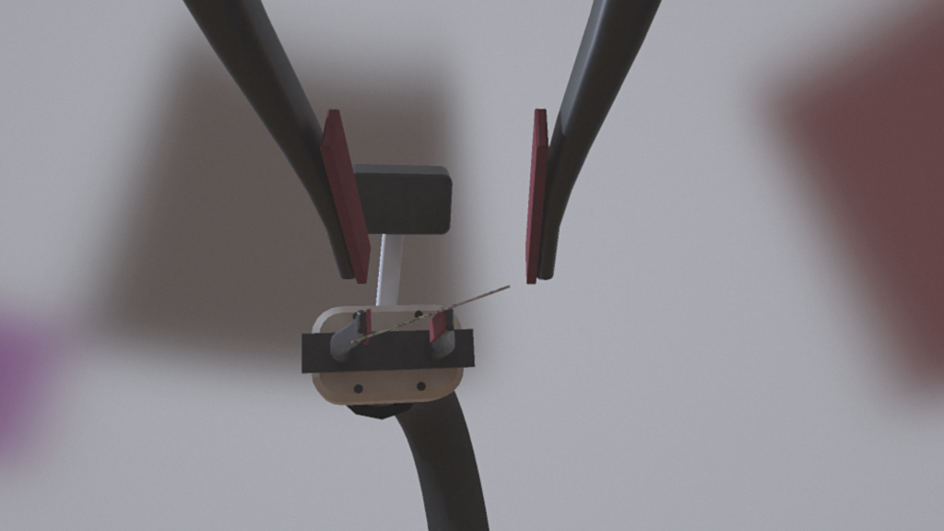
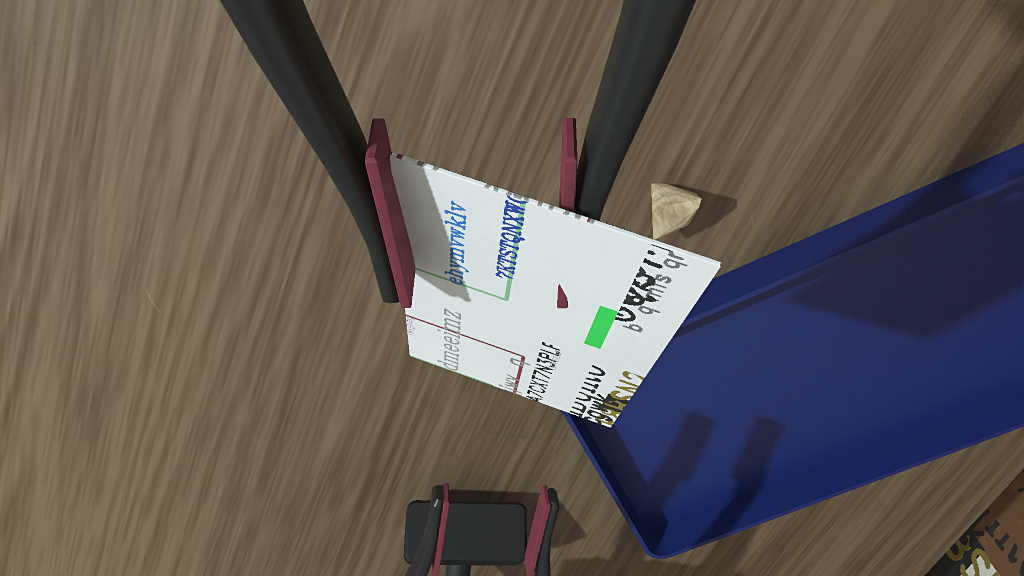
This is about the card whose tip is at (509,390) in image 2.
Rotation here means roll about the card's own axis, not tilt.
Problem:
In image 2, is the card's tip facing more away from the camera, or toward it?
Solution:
away
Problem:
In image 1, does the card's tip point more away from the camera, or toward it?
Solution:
toward
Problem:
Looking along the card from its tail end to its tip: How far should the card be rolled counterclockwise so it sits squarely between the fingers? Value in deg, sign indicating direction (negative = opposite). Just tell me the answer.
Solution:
18
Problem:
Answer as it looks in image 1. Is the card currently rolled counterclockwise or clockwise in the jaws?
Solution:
counterclockwise
